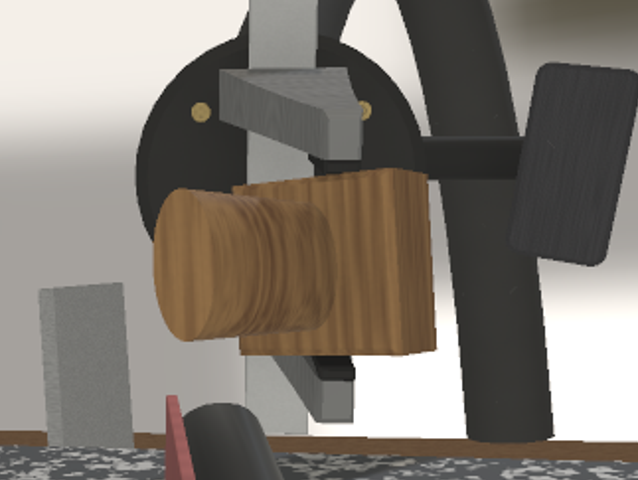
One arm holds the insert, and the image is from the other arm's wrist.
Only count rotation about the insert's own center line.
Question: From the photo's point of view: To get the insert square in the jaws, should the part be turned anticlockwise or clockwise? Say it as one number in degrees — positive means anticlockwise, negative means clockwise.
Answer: -9
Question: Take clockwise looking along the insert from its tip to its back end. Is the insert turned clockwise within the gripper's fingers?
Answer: no
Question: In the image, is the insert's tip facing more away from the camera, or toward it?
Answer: toward
